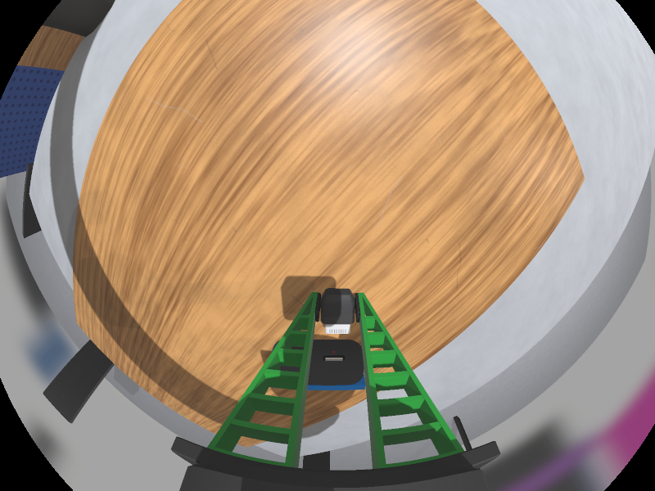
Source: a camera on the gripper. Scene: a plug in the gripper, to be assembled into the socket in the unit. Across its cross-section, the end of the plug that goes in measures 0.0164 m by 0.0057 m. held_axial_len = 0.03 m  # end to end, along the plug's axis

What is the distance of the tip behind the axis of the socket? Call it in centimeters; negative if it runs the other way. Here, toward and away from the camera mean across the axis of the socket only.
-0.42
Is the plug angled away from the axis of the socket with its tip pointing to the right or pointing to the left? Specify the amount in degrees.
0°
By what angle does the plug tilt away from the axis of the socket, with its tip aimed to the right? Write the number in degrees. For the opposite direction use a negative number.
0
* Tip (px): (337, 331)
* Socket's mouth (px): (334, 357)
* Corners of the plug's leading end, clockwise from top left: (325, 328), (350, 328), (350, 334), (324, 333)
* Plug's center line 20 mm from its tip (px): (337, 306)
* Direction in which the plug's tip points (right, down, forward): [0.00, 0.96, 0.28]
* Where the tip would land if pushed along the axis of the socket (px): (337, 362)
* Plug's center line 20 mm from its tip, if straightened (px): (337, 307)
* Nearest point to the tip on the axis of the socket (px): (333, 327)
